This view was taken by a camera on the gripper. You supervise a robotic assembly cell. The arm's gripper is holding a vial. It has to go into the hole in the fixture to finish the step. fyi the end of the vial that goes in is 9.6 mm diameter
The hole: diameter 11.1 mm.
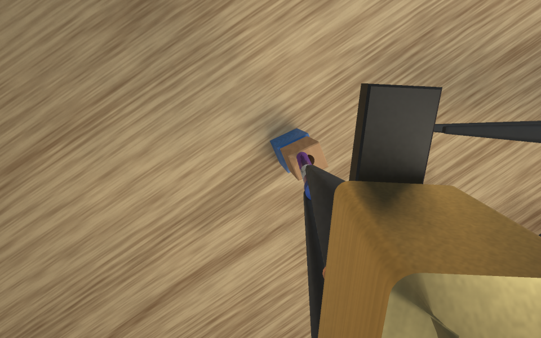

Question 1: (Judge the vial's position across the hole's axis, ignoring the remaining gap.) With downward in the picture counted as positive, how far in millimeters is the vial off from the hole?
-5 mm

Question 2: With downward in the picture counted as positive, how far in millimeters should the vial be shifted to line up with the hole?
+5 mm

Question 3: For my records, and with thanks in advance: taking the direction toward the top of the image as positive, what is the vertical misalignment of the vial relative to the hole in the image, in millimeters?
+5 mm

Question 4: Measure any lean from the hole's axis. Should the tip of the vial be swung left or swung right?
It should be swung left.

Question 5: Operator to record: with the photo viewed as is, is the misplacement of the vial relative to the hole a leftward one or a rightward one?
Leftward
